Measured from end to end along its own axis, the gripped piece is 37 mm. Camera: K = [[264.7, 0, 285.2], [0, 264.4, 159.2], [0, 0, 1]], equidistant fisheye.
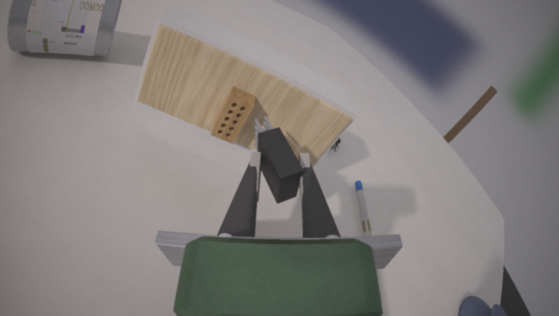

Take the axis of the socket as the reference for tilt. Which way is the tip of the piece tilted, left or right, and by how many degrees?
Left, 26 degrees
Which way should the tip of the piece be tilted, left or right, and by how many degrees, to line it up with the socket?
Right, 26 degrees
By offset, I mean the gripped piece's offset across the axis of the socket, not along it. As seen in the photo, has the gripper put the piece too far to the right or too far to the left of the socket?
It has put it too far to the right.
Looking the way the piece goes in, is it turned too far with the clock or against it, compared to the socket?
Against it
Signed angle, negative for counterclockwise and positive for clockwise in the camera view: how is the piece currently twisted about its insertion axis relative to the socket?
-29°
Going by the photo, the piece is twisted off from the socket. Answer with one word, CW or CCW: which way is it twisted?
CCW
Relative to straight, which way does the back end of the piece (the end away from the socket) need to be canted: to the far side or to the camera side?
Camera side
